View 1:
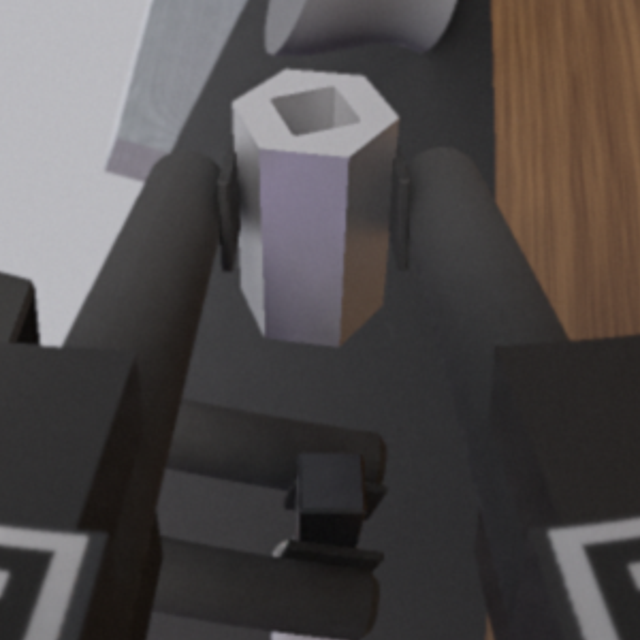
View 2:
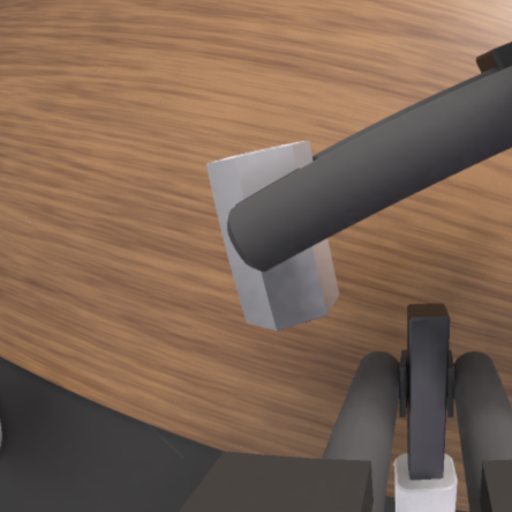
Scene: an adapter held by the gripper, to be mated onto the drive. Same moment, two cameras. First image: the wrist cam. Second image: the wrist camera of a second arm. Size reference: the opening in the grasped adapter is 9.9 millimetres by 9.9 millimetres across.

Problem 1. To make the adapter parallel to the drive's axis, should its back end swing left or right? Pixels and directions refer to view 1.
right

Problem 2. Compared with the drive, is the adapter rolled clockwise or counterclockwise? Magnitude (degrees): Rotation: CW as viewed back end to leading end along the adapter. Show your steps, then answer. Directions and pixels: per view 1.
Across its leading end, its midline runs from (253, 314) to (367, 283)
Matched to the drive, that would run from (249, 298) to (373, 298)
So it's rolled about 21° counterclockwise
Answer: 21 deg counterclockwise

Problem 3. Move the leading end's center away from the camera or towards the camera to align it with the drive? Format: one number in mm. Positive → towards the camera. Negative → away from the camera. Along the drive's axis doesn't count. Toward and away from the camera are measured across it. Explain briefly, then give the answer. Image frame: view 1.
View 1: leading end at (311, 298), drive at (331, 481)
View 2: leading end at (293, 309), drive at (427, 310)
Let g be the gap along the axis, d the offset away from view 1's camera, and s the offset to the right in view 1
s ≈ -5.4 mm
In view 1 it looks 28.8 mm out along the axis: 0.4 g + 0.92 d + 0.05 s = 28.8
In view 2 it looks -0.6 mm out along the axis: 0.93 g - 0.01 d + 0.37 s = -0.6
Solving: g = 1.8 mm, d = 30.8 mm
Answer: 30.8

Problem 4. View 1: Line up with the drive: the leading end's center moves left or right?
right

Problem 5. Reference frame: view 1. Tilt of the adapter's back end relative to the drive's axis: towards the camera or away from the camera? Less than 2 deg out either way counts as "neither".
away

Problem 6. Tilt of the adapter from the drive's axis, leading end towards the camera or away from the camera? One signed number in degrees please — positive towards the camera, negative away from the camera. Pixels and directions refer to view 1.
9
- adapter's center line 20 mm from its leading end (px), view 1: (313, 203)
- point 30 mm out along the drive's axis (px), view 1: (345, 379)
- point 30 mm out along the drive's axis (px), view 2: (430, 182)
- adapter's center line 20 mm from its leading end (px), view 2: (273, 225)
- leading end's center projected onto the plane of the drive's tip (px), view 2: (294, 316)
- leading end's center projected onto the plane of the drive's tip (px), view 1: (311, 305)

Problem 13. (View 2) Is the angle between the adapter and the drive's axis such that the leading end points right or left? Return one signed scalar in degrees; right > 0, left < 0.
9

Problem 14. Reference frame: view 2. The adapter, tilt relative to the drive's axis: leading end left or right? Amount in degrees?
9 deg right

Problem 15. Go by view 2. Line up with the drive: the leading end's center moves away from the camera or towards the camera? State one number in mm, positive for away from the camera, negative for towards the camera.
1.3

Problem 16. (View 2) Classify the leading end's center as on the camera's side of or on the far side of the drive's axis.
camera's side
